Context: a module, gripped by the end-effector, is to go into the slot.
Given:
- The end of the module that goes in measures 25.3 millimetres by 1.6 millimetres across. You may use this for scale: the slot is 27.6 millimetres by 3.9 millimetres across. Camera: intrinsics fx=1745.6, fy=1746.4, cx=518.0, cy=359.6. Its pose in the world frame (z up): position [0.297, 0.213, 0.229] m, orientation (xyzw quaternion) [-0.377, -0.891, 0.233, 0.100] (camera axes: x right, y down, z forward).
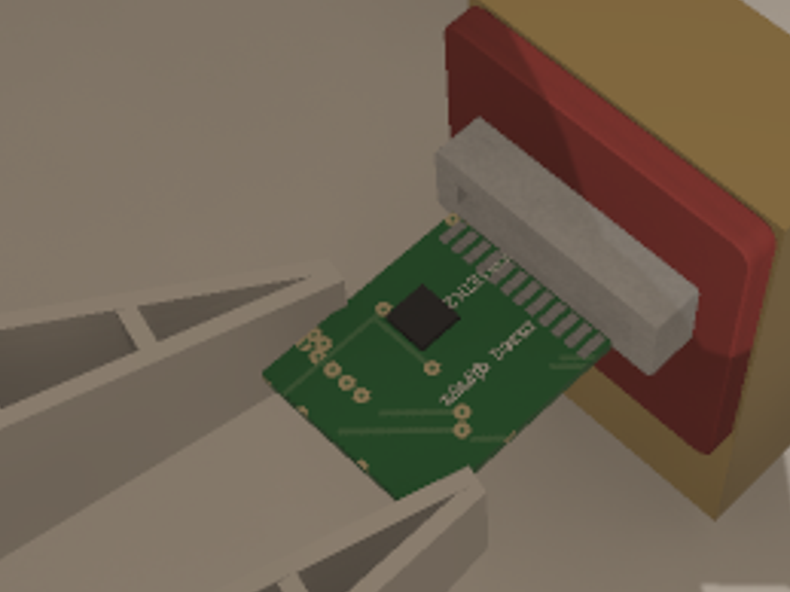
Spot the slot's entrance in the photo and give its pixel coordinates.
[541, 263]
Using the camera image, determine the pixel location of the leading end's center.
[531, 278]
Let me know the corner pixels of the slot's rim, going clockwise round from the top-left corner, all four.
[456, 184], [631, 326], [629, 344], [457, 203]
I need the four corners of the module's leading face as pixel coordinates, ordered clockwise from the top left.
[454, 210], [612, 340], [612, 348], [454, 218]
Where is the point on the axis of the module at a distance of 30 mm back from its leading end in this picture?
[341, 445]
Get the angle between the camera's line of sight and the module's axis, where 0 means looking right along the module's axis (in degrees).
67.1 degrees
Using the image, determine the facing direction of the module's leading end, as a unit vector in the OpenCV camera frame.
[0.70, -0.62, 0.36]
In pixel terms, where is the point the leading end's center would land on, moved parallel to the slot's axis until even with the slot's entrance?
[542, 268]
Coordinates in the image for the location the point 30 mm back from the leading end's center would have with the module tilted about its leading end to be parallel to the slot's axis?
[341, 445]
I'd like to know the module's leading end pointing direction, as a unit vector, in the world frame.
[-1.00, 0.00, 0.00]
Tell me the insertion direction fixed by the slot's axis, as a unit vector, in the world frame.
[-1.00, 0.00, 0.00]
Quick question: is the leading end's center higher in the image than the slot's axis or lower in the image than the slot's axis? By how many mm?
lower, 1 mm
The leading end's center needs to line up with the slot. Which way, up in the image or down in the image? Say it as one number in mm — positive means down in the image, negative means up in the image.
-1
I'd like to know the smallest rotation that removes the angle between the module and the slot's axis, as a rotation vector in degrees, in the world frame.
[0, 0, 0]
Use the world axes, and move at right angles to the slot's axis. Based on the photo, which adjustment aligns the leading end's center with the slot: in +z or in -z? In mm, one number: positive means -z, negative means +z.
-1
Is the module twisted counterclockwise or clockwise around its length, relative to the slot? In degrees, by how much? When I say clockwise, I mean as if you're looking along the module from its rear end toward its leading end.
0.0 degrees
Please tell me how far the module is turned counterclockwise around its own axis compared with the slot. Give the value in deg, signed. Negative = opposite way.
0.0
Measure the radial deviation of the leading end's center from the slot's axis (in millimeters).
1 mm
